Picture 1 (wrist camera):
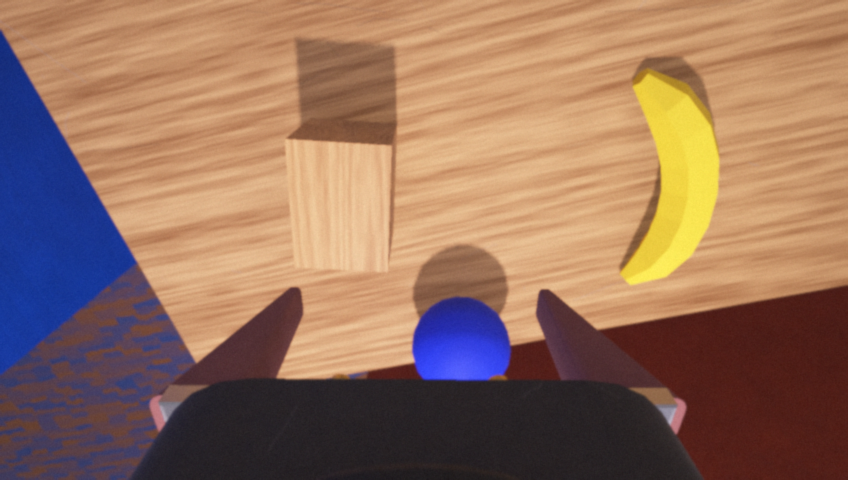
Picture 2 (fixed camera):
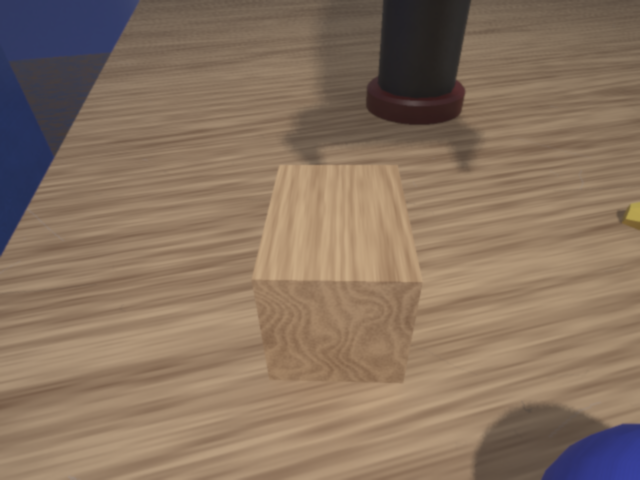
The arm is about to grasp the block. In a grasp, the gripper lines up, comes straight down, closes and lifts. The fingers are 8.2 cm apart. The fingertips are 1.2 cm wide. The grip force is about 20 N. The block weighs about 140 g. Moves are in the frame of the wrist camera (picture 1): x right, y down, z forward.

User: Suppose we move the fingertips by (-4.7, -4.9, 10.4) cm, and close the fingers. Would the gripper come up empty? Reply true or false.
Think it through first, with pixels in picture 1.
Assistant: Open fingertips: (270, 191) and (410, 193)
Their height above the table: 3.7 cm
Way in: clear.
The fingers overlap it by 2.0 cm from their tips.
Width at the pads: 5.4 cm
Once gripped, the pads press on it head-on.
Weight: about 140 g
Center of mass: (347, 192), 0.4 cm horizontally from the middle of where it's gripped
The pads can hold that.
Answer: false

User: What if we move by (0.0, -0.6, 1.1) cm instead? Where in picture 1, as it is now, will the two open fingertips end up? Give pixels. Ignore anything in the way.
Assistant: (310, 280) and (529, 282)

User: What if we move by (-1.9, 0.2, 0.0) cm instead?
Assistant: (248, 307) and (483, 309)

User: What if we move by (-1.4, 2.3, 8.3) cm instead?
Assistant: (319, 322) and (471, 323)

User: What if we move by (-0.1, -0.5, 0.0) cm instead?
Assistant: (298, 285) and (532, 287)

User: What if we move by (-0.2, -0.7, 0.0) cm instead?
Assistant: (297, 281) and (531, 283)

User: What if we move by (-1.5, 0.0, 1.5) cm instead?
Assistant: (274, 293) and (488, 295)

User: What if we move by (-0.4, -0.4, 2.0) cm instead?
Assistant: (307, 284) and (515, 286)
